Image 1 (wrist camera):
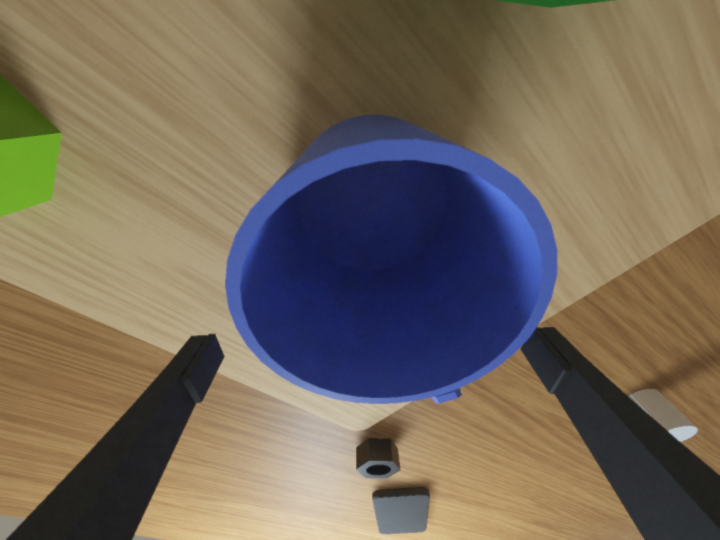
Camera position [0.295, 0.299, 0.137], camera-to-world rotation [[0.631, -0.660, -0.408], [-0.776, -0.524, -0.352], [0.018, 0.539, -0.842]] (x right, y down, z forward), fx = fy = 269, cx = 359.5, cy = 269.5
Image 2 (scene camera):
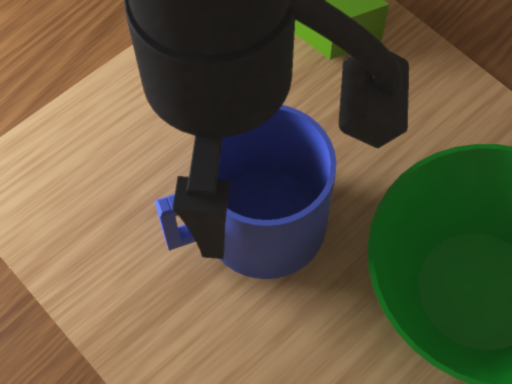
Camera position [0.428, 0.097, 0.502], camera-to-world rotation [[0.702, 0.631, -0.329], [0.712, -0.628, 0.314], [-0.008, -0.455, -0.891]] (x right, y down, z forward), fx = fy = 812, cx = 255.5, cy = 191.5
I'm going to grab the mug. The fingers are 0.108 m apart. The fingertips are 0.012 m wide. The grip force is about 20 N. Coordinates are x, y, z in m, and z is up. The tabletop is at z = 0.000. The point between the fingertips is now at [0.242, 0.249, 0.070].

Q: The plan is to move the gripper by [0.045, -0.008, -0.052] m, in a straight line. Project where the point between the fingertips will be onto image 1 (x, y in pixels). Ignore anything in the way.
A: [443, 209]

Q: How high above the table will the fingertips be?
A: 0.018 m

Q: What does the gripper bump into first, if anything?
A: The mug

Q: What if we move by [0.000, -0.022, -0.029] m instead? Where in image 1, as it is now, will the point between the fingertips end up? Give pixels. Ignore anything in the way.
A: [404, 314]
